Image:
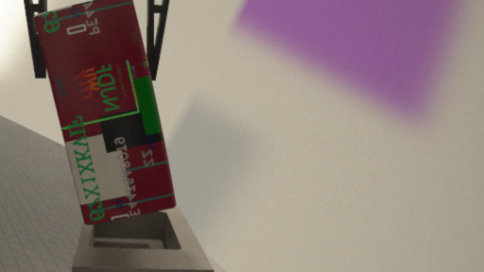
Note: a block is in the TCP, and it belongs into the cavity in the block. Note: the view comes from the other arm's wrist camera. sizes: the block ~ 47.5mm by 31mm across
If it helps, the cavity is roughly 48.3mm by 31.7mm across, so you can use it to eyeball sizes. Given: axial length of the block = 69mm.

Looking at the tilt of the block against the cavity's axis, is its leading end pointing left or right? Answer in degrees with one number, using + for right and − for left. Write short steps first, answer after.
Leading end at (128, 195)
50 mm back along its center line: (98, 64)
If it were straight, that would be at (132, 61)
The difference has a component of 33.0 px left
At about 2.76 px/mm, that's 33.0 / 2.76 = 12.0 mm
Its rear end leans asin(12.0 / 50) = 14° that way, so its leading end points right
Answer: 14
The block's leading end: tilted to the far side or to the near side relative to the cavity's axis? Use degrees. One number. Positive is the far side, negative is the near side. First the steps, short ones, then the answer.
If it were straight, the block would be seen about 77° from end-on
It's seen about 73° from end-on
Its rear end leans 77 - 73 = 4° to the near side, so its leading end points to the far side
Answer: 4
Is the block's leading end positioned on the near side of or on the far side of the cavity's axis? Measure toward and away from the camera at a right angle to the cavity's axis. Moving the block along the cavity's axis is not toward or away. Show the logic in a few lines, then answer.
Leading end at (128, 195), cavity at (133, 227)
Gap along the axis ≈ 13.1 mm
Pushed straight in, it lands at (126, 229)
Its miss has a component of 2.1 px to the near side
Scale that way ≈ 0.78 px/mm
Offset = 2.1 / 0.78 = 2.7 mm
Answer: near side
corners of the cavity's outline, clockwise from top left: (95, 209), (166, 211), (182, 249), (88, 246)
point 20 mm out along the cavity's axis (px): (135, 176)
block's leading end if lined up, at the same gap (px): (134, 194)
